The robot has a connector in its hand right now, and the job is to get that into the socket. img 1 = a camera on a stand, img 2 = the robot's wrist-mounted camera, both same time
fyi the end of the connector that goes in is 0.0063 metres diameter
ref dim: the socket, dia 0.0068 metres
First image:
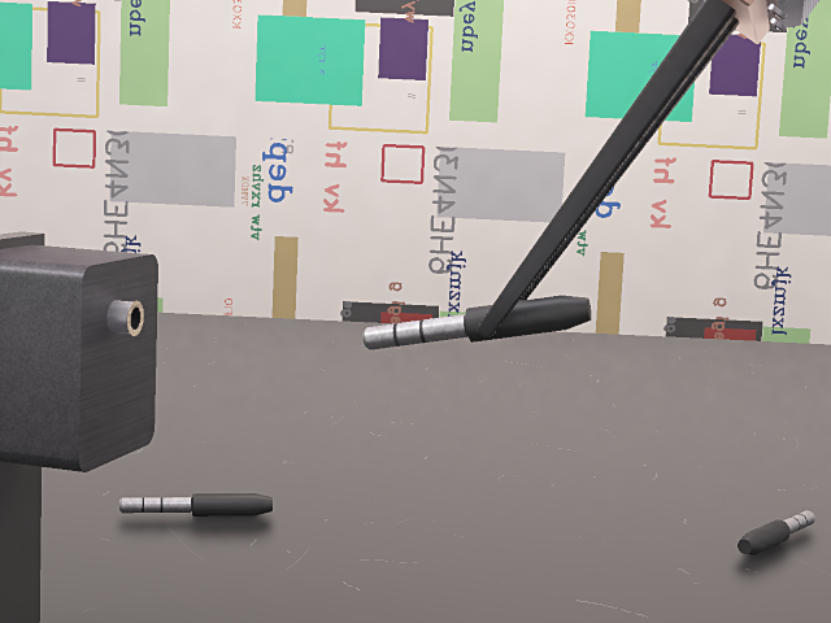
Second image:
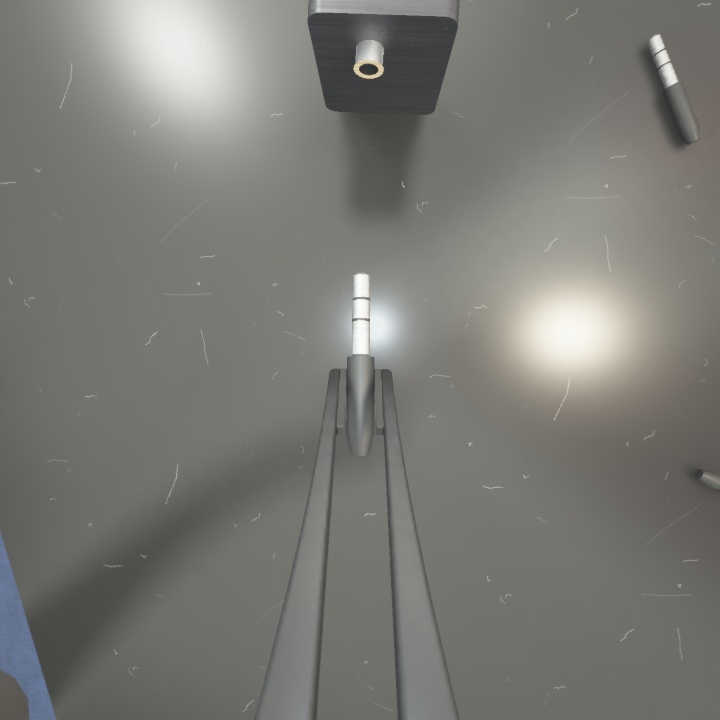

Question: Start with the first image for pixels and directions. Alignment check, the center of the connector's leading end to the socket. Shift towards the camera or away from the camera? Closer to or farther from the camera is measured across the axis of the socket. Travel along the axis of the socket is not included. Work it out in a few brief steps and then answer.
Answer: The first image: tip at x=365, y=339, socket at x=135, y=318
The second image: tip at x=361, y=274, socket at x=368, y=69
Let g be the gap along the axis, d the offset away from the first image's camera, and s the offset downward in the first image
s ≈ -0.2 mm
In the first image it looks 63.1 mm out along the axis: 0.9 g + 0.45 d = 63.1
In the second image it looks 1.4 mm across the axis (right is positive): 0.99 d - 0.12 s = 1.4
Solving: g = 69.4 mm, d = 1.4 mm
=> Towards
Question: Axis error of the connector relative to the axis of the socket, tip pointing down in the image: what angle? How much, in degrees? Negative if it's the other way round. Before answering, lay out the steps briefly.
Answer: Tip at x=365, y=339
50 mm back along its center line: x=541, y=315
If it were straight, that would be at x=541, y=355
The difference has a component of 40.1 px up in the image
At about 3.71 px/mm, that's 40.1 / 3.71 = 10.8 mm
Its back end leans asin(10.8 / 50) = 12° that way, so its tip points down in the image
=> 12
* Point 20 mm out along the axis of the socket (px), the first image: x=198, y=324
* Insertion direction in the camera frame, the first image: [-0.96, -0.08, 0.27]
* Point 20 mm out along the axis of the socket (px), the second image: x=365, y=129
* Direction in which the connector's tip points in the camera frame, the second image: [0.01, -0.99, 0.13]
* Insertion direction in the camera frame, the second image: [0.05, -1.00, -0.08]
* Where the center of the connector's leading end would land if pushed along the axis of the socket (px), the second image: x=372, y=69
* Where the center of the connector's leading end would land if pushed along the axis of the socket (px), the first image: x=137, y=317
